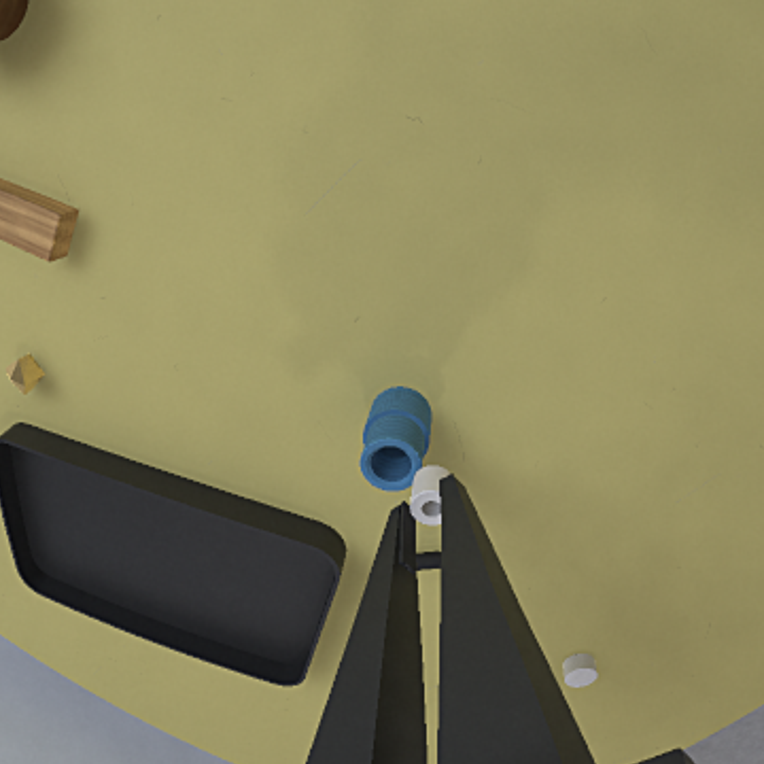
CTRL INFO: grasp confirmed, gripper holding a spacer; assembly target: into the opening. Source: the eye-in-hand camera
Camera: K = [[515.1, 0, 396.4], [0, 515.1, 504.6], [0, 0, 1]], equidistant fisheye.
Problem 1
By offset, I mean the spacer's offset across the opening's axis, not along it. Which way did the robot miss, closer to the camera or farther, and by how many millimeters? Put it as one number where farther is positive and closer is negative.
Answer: +3.1 mm
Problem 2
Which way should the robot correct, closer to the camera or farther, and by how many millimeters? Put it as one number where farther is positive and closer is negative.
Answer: -3.1 mm
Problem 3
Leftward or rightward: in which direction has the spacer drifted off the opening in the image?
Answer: Rightward
